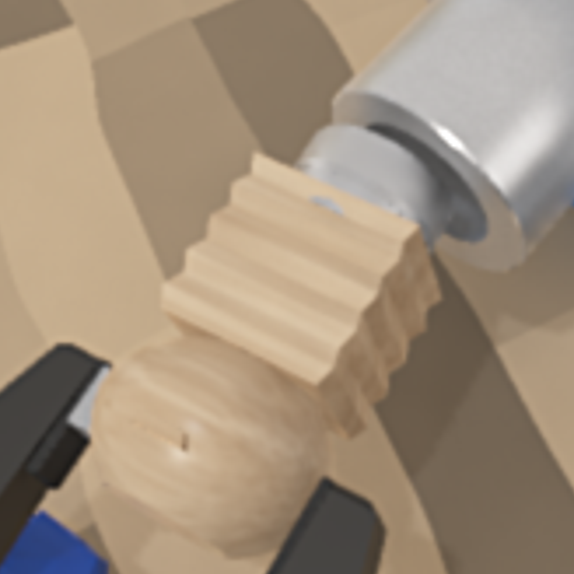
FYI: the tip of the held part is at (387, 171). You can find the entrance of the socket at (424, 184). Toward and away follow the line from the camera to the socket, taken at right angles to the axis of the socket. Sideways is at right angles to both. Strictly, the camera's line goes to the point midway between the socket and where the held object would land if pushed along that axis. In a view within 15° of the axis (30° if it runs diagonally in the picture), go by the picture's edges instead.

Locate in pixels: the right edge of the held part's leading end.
(449, 212)
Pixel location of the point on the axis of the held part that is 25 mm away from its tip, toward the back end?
(302, 306)
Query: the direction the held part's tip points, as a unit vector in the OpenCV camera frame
[0.47, -0.78, 0.42]
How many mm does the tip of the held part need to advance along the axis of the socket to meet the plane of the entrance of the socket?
2.3 mm
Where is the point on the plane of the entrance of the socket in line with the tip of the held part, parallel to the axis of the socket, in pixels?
(396, 161)
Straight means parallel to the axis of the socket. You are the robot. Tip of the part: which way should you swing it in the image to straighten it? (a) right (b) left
a
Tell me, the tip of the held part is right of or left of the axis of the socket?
Left
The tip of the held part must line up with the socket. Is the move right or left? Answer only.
Right
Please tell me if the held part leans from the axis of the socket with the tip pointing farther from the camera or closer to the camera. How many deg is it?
0°
